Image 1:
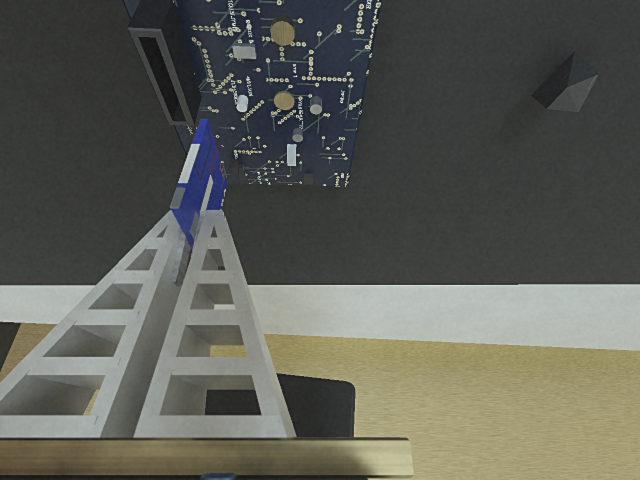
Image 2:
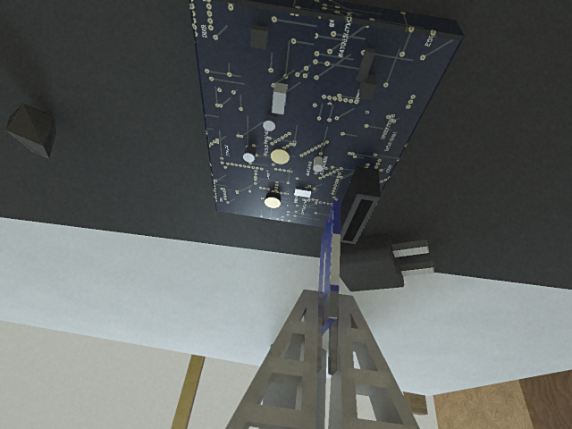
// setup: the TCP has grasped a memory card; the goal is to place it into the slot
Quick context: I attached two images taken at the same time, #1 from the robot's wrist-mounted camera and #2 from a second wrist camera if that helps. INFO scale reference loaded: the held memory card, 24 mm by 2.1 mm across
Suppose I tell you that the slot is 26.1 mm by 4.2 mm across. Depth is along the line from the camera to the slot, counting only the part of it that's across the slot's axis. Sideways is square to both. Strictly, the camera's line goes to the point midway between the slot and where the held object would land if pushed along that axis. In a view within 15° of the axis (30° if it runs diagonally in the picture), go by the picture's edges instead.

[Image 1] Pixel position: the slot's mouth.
(165, 84)
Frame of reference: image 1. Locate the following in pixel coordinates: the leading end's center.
(215, 153)
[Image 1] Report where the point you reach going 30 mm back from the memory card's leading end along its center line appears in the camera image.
(192, 234)
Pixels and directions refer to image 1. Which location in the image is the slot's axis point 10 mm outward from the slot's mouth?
(156, 108)
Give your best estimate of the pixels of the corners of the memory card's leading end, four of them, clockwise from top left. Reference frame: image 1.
(200, 118), (208, 118), (227, 182), (221, 182)
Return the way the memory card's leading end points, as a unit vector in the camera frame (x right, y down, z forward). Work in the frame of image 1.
[0.01, -0.81, 0.59]
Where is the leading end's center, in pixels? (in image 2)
(330, 221)
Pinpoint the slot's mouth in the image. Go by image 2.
(356, 222)
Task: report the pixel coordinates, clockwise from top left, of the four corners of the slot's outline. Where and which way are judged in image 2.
(361, 199), (373, 200), (352, 241), (342, 240)
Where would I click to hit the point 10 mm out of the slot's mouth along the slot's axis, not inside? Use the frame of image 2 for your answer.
(357, 245)
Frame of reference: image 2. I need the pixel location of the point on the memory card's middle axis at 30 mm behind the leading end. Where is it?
(325, 319)
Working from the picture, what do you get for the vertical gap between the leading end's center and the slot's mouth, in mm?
12.1 mm
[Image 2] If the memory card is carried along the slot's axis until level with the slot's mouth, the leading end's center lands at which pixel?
(331, 192)
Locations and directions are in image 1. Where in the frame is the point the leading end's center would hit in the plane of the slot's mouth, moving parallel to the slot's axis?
(221, 125)
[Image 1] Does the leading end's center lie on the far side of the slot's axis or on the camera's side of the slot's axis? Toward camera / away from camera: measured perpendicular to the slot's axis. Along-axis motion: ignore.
Far side
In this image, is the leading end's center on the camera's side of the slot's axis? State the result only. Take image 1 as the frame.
No
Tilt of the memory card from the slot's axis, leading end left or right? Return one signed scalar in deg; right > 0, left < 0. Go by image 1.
3
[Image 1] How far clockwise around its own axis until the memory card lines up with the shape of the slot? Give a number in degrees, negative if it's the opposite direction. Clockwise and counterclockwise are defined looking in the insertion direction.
3
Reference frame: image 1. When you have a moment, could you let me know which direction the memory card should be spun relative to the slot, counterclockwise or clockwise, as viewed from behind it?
Clockwise
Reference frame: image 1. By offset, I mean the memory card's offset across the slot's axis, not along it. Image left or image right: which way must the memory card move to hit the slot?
Image left
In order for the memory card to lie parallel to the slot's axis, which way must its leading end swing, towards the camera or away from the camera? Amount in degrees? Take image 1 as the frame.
Towards, 6 degrees
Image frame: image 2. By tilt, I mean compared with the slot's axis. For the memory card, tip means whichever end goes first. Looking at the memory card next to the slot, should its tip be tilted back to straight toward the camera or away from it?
Its tip should be tilted back away from the camera.
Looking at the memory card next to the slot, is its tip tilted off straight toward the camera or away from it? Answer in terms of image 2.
Its tip is tilted off toward the camera.
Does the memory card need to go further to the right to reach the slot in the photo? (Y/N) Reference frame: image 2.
Y
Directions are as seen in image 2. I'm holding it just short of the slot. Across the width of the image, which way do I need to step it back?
To the right.
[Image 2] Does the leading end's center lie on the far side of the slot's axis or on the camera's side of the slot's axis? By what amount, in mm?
Camera's side, 16.6 mm
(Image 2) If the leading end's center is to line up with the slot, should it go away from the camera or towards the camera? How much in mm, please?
Away, 16.6 mm
